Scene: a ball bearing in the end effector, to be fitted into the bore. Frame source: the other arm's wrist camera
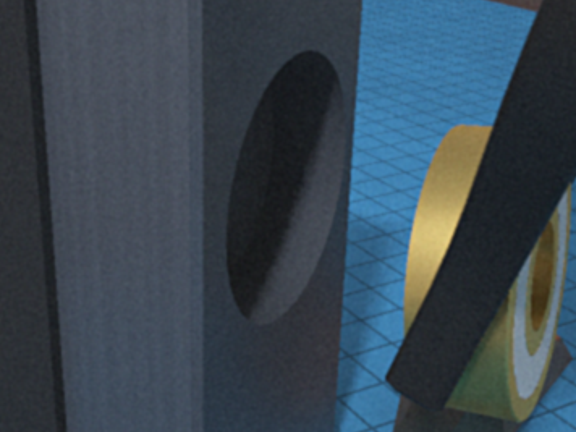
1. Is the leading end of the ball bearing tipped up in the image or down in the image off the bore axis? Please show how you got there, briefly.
Leading end at [448, 263]
10 mm back along its center line: [511, 272]
If it were straight, that would be at [510, 277]
The difference has a component of 5.7 px up in the image
At about 6.21 px/mm, that's 5.7 / 6.21 = 0.9 mm
Its tail end leans asin(0.9 / 10) = 5° that way, so its leading end points down in the image
Answer: down

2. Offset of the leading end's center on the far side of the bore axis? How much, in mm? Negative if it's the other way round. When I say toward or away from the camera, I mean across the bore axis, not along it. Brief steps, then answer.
Leading end at [448, 263], bore at [292, 189]
Gap along the axis ≈ 25.6 mm
Pushed straight in, it lands at [306, 231]
Its miss has a component of 22.6 px away from the camera
Scale that way ≈ 2.11 px/mm
Offset = 22.6 / 2.11 = 10.7 mm
Answer: 10.7

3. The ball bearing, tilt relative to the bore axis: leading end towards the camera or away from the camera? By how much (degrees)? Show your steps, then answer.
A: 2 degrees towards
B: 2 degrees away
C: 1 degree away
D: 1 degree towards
If it were straight, the ball bearing would be seen about 78° from end-on
It's seen about 76° from end-on
Its tail end leans 78 - 76 = 2° towards the camera, so its leading end points away from the camera
Answer: B

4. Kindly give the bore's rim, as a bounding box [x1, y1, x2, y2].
[226, 50, 345, 323]

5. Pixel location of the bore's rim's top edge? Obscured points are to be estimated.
[322, 53]

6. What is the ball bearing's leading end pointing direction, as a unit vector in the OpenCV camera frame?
[-0.84, -0.11, 0.53]

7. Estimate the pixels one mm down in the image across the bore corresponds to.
5.9

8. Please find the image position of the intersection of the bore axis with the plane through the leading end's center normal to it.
[442, 220]
